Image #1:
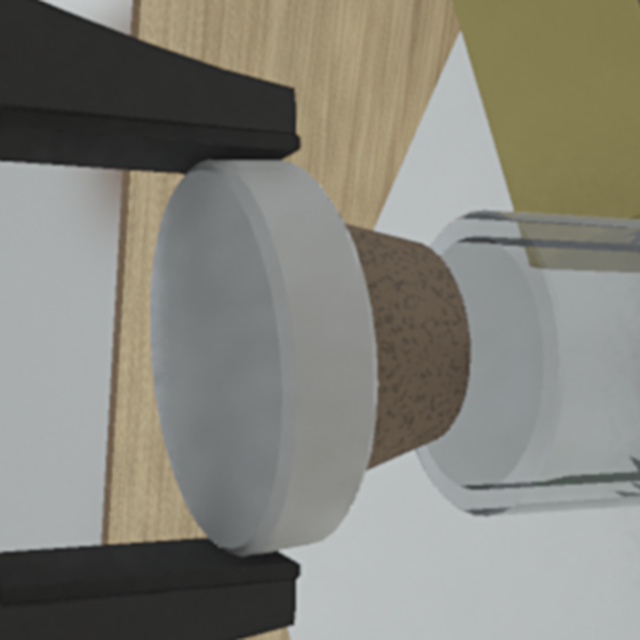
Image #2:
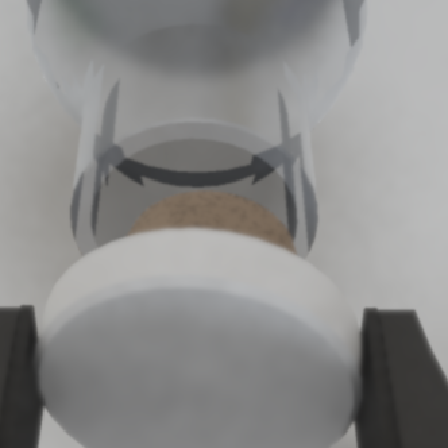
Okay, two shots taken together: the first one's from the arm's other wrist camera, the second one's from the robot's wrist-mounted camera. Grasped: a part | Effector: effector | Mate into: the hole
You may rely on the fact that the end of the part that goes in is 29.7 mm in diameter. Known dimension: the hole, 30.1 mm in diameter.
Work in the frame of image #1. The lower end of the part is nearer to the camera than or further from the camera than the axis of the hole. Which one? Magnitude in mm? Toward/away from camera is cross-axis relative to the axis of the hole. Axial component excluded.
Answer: 0.5 mm further
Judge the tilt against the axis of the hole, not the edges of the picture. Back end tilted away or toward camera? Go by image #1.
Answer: toward
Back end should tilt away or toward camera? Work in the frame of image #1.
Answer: away
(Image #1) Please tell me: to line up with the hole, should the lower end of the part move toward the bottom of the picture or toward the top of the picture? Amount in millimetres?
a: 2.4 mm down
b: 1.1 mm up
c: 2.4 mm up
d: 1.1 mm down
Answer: a
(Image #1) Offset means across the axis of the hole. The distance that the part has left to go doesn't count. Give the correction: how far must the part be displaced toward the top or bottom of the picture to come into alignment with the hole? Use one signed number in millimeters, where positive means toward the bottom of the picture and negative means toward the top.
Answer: +2.4 mm
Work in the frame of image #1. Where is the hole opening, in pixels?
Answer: (468, 363)
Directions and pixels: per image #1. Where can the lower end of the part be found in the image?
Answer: (411, 342)
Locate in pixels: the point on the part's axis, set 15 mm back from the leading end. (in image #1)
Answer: (294, 352)
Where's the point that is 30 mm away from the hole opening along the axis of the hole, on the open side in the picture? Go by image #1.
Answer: (225, 363)
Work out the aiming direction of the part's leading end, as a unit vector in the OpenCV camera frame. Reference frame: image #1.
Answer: [0.90, -0.08, 0.42]
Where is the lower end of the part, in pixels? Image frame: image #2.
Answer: (211, 254)
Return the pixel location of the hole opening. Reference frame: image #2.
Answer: (194, 224)
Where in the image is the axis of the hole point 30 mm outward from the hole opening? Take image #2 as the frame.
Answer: (192, 374)
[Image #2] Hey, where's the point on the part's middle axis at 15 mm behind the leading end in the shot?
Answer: (202, 334)
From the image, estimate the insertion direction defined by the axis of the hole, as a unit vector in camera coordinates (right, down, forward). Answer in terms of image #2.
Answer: [0.01, -0.71, 0.71]
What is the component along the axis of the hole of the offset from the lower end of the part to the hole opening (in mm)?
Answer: 7.3
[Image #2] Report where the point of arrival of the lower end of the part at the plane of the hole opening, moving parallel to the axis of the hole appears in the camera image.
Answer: (210, 222)
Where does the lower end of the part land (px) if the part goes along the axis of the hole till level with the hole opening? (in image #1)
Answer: (466, 342)
